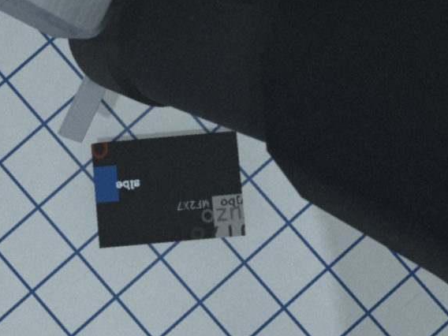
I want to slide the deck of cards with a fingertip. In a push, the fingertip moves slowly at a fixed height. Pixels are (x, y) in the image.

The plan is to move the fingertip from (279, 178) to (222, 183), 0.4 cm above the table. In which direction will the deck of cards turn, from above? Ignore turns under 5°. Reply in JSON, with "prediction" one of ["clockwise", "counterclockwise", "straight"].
{"prediction": "straight"}
